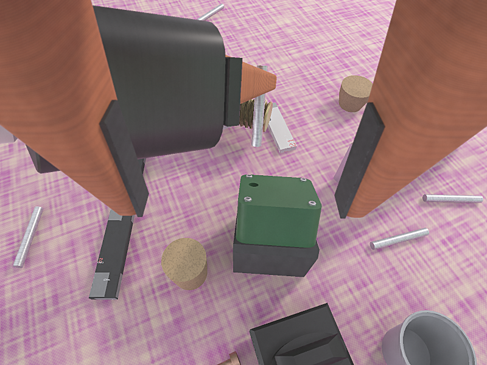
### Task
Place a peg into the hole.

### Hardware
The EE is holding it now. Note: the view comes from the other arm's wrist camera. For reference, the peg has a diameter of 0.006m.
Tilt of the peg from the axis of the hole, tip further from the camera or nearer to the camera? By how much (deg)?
0°
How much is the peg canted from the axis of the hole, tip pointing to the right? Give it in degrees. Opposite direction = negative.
0
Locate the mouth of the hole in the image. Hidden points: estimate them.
[253, 184]
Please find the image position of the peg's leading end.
[256, 145]
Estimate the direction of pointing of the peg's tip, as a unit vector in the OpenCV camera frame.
[-0.06, 0.92, 0.38]
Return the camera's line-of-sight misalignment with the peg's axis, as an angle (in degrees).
75
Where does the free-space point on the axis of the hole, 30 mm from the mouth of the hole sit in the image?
[257, 138]
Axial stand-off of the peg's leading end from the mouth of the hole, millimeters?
26 mm
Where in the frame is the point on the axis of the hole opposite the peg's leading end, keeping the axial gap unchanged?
[256, 145]
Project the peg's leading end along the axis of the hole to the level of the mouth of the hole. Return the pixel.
[253, 184]
